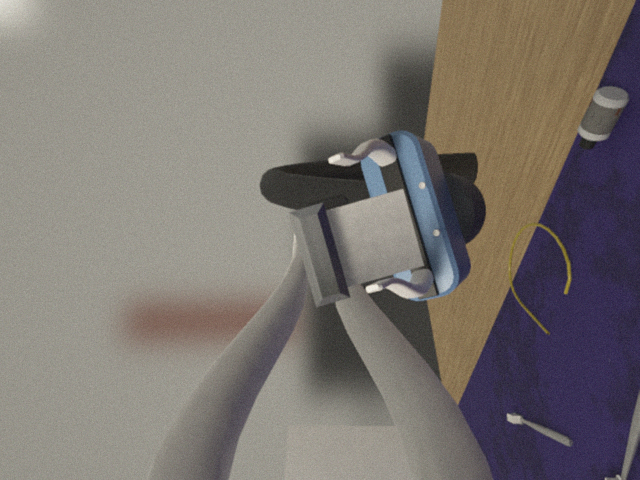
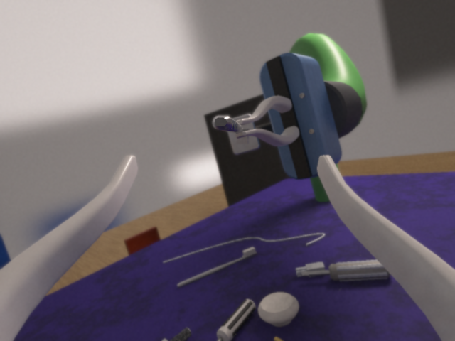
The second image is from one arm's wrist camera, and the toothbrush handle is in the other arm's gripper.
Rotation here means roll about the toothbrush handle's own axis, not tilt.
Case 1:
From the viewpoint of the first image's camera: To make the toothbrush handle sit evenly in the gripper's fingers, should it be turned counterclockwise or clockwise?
Clockwise

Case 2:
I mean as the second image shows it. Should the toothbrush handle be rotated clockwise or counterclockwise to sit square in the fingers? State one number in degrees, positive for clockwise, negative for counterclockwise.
-16

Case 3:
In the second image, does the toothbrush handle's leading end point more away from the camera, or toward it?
Toward

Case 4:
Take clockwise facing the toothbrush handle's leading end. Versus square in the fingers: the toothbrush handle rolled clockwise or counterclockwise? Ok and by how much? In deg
Clockwise, 16 degrees
